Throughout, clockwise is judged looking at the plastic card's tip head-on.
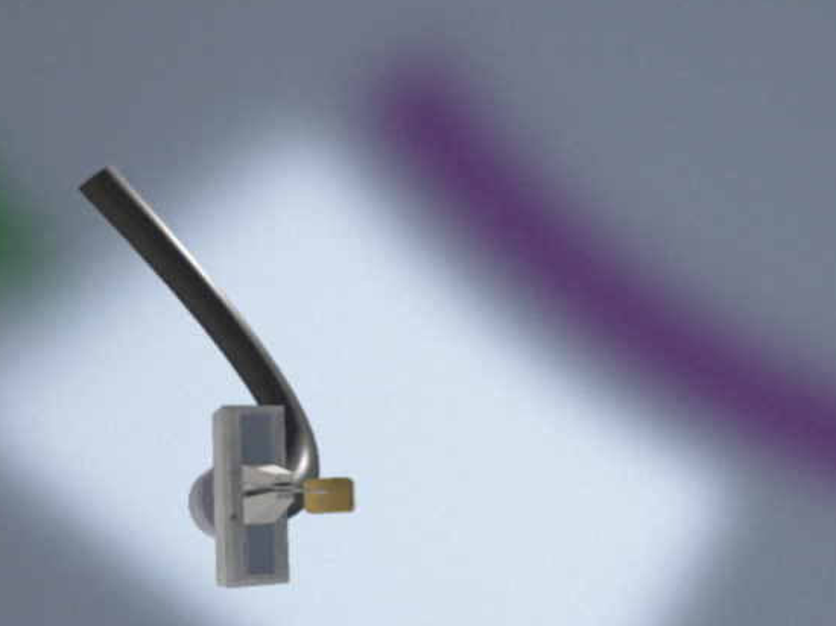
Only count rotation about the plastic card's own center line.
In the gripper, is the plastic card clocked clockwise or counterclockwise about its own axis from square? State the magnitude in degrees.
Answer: Clockwise, 10°

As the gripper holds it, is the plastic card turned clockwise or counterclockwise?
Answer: Clockwise
